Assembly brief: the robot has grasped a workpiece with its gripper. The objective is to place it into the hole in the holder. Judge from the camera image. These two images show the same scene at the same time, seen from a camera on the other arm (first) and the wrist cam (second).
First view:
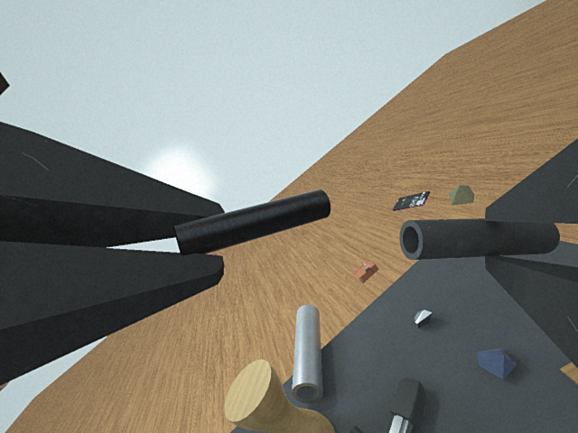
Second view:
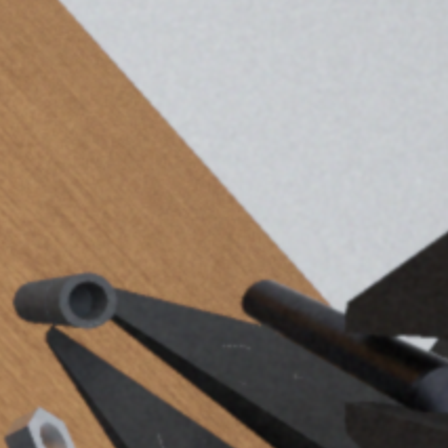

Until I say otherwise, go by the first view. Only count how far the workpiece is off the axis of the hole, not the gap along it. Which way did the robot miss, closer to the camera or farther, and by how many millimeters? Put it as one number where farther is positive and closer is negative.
-13.8 mm

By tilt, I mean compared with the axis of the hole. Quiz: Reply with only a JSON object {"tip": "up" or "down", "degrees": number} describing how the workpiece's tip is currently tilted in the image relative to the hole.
{"tip": "up", "degrees": 14}

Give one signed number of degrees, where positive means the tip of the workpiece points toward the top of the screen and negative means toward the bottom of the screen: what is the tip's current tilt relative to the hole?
14

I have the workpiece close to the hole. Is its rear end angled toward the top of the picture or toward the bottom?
Bottom

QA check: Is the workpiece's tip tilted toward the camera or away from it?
The tip is tilted 14° away from the camera.

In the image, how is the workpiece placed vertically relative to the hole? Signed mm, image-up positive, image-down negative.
+9.8 mm

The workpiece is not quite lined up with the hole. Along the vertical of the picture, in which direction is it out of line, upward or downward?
Upward
